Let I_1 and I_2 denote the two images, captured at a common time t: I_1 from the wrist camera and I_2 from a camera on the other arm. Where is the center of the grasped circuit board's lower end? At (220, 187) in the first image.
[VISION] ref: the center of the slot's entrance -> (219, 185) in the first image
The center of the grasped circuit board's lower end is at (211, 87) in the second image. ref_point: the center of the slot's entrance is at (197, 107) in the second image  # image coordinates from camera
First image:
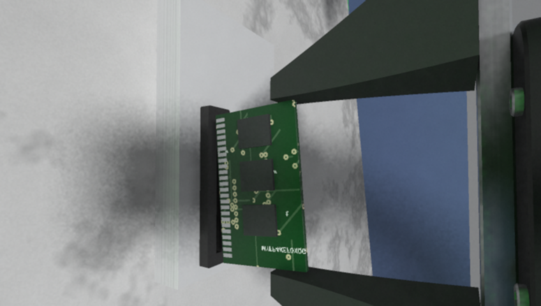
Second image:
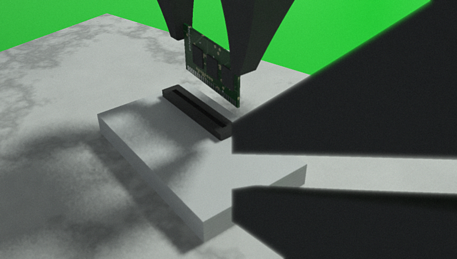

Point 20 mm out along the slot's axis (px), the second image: (196, 76)
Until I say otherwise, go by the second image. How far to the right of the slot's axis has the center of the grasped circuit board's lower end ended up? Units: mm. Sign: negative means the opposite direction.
8.4
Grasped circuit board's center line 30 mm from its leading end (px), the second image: (210, 41)
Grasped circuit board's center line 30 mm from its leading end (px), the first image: (299, 184)
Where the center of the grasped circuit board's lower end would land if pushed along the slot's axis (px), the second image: (211, 101)
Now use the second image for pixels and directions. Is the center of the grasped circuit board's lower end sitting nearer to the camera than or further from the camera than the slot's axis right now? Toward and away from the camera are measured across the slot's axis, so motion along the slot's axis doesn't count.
Further
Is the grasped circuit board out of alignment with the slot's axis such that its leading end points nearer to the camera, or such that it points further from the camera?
Further
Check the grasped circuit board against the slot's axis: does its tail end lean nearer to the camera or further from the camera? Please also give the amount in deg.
Nearer, 5°
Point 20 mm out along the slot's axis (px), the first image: (261, 187)
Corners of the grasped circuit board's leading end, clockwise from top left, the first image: (215, 117), (218, 117), (225, 260), (222, 261)
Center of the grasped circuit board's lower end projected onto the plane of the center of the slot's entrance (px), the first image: (200, 186)
